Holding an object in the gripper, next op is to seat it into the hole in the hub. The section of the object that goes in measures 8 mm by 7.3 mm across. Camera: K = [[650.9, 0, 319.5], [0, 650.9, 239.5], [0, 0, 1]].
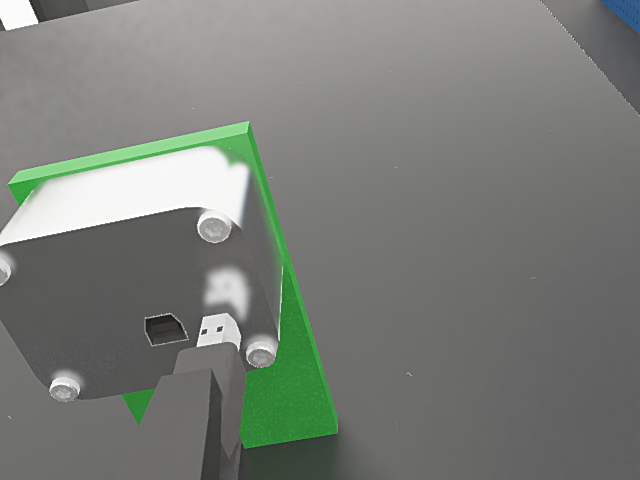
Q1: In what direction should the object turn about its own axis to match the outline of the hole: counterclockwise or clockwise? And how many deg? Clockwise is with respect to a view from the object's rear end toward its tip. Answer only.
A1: 0°
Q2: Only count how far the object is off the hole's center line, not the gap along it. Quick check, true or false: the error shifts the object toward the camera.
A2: True
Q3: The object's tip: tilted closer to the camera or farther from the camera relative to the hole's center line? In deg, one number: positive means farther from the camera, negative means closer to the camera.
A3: 1
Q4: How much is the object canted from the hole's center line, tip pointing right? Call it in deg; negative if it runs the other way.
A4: 1
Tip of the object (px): (219, 326)
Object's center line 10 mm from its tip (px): (214, 356)
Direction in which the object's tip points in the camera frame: [-0.01, -0.53, 0.85]
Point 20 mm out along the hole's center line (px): (146, 392)
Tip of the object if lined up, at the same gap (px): (162, 336)
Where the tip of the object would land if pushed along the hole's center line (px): (221, 320)
